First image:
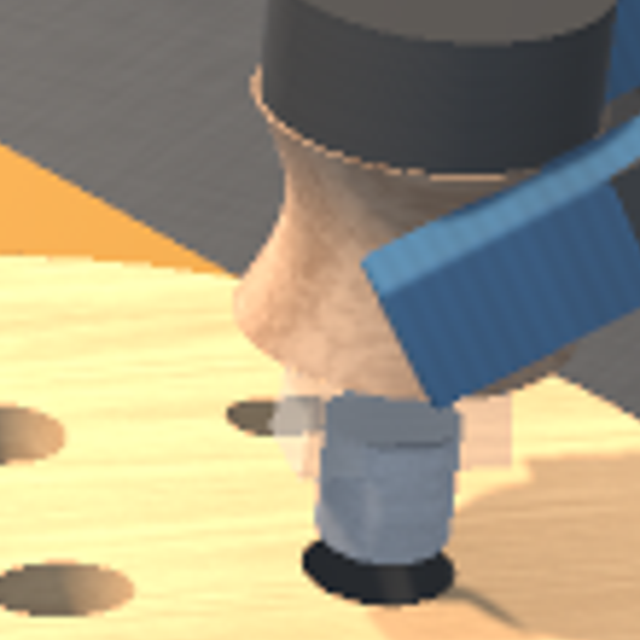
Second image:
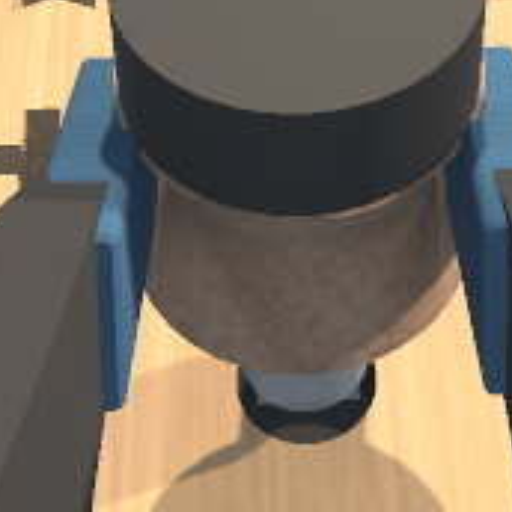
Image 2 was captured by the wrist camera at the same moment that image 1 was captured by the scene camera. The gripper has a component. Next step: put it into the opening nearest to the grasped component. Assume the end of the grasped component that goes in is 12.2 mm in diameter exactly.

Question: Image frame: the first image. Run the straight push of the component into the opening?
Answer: Yes. It's lined up and straight, so slide it straight in.
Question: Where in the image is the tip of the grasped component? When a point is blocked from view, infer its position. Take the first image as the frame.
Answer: (381, 531)
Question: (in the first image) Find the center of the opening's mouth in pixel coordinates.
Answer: (378, 567)
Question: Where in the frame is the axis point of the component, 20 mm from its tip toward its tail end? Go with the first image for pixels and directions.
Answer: (404, 332)
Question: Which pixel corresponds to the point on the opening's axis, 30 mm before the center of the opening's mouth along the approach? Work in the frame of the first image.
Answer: (410, 267)
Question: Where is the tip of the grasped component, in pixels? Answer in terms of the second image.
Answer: (305, 357)
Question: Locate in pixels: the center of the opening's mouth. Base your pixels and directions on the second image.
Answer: (306, 379)
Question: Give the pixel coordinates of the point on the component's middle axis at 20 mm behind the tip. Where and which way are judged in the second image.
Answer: (303, 233)
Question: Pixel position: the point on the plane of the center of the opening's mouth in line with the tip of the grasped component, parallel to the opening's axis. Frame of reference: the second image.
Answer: (305, 379)
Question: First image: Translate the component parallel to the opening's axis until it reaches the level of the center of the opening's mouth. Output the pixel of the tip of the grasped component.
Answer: (377, 568)
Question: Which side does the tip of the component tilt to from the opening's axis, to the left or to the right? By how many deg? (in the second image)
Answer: 0.0 deg
